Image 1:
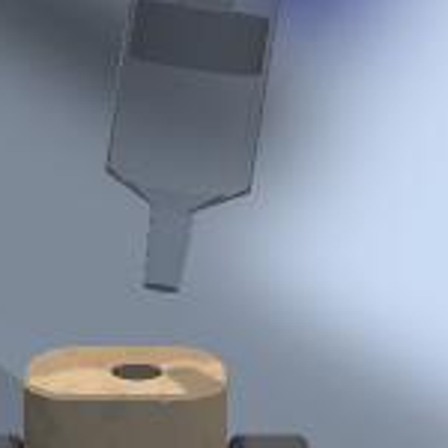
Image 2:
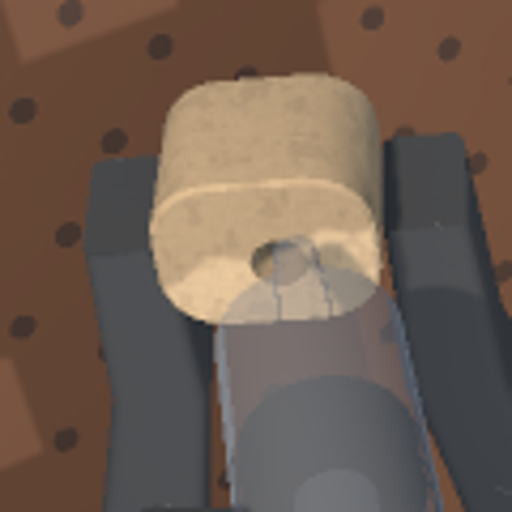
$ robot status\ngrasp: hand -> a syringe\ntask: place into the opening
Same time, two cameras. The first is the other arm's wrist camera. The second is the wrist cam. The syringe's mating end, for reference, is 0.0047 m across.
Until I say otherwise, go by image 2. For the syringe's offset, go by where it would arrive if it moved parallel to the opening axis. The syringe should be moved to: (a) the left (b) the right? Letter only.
a
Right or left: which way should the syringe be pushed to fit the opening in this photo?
It should be pushed to the left.
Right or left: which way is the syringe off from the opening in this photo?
It's off to the right.
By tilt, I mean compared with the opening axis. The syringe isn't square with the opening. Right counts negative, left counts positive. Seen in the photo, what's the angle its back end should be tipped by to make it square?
8°
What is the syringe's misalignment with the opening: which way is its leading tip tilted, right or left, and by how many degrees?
Left, 8 degrees
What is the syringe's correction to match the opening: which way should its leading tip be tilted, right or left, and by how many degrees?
Right, 8 degrees
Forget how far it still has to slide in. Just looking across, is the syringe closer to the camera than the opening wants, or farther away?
closer
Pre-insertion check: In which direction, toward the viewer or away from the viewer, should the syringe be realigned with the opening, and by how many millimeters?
Away from the viewer, 7.5 mm
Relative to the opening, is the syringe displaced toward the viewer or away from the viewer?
Toward the viewer
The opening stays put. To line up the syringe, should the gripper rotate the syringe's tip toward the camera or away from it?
Rotate the tip 3° toward the camera.
